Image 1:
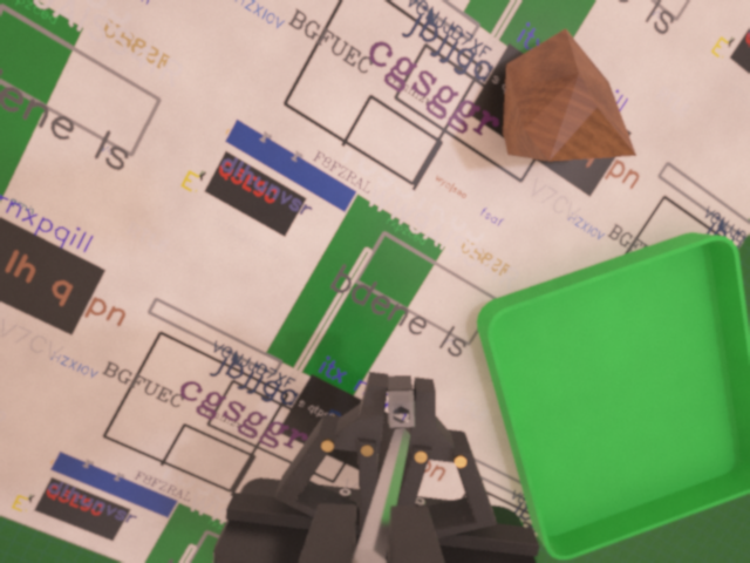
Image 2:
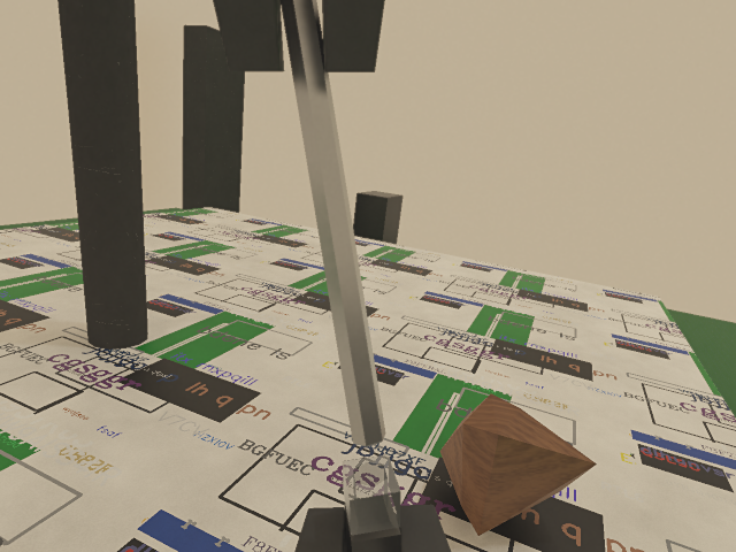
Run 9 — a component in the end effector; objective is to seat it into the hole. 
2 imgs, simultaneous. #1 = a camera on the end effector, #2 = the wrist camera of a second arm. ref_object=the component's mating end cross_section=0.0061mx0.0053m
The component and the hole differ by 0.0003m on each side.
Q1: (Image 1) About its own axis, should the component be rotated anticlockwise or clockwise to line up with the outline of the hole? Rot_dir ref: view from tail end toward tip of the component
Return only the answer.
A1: anticlockwise
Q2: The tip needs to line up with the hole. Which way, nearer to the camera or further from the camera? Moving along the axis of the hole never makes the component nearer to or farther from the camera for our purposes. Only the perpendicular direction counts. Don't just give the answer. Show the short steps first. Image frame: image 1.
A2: Image 1: tip at (401, 436), hole at (401, 414)
Image 2: tip at (369, 440), hole at (370, 473)
Let g be the gap along the axis, d the offset away from image 1's camera, and s the offset to the right in image 1
s ≈ -0.3 mm
In image 1 it looks 6.8 mm out along the axis: 0.47 g + 0.88 d = 6.8
In image 2 it looks 5.4 mm out along the axis: 0.77 g - 0.63 d + 0.11 s = 5.4
Solving: g = 9.3 mm, d = 2.8 mm
Answer: nearer
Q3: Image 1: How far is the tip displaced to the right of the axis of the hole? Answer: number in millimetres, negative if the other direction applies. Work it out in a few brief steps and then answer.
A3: Tip at (401, 436), hole at (401, 414)
Gap along the axis ≈ 9.4 mm
Pushed straight in, it lands at (400, 421)
Its miss has a component of 0.9 px to the left
Scale that way ≈ 2.86 px/mm
Offset = 0.9 / 2.86 = 0.3 mm
Answer: -0.3
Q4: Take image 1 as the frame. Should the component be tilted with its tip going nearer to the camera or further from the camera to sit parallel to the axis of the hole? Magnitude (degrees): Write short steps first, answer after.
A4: Tip at (401, 436)
50 mm back along its center line: (384, 499)
If it were straight, that would be at (406, 550)
The difference has a component of 46.6 px nearer to the camera
At about 3.78 px/mm, that's 46.6 / 3.78 = 12.3 mm
Its tail end leans asin(12.3 / 50) = 14° that way, so its tip points further from the camera
Answer: 14 degrees nearer
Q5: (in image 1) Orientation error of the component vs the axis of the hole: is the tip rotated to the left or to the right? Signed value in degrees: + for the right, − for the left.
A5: 5
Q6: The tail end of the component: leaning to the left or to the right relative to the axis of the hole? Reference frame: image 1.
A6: left
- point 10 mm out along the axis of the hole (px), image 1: (402, 429)
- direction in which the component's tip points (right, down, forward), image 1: [0.13, 0.03, 0.99]
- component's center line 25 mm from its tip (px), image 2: (346, 298)
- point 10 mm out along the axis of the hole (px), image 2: (368, 427)
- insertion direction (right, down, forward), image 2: [0.02, 0.95, 0.30]
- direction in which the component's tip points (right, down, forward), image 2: [0.16, 0.99, 0.07]
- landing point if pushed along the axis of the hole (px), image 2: (371, 484)
